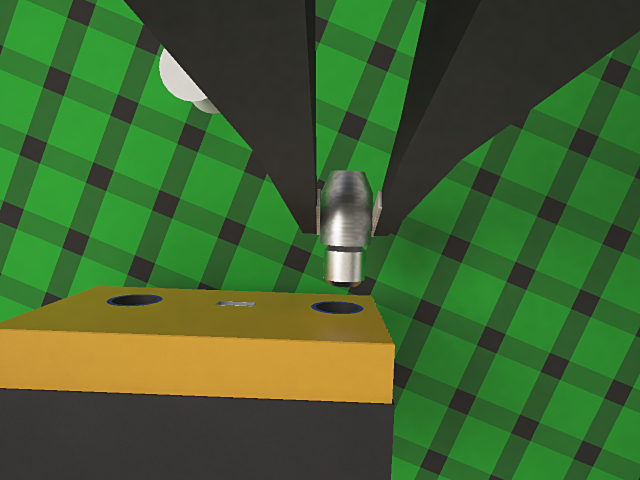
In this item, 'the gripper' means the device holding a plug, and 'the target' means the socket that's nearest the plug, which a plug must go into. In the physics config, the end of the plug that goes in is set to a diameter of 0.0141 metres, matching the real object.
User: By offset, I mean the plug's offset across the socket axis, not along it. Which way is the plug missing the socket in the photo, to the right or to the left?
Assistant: It's missing it to the right.
